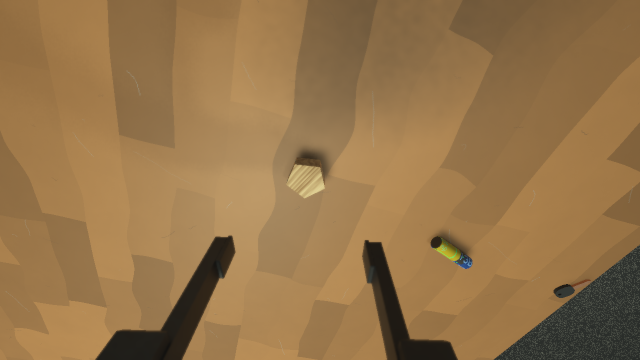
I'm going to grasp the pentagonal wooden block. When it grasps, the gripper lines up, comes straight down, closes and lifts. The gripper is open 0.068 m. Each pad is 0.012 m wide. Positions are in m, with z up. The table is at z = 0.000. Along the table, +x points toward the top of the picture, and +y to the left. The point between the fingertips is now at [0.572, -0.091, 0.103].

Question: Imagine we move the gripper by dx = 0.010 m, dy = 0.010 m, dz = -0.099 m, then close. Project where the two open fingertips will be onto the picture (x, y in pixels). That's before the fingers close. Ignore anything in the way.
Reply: [258, 154] and [336, 157]

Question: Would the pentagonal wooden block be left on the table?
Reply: Yes.
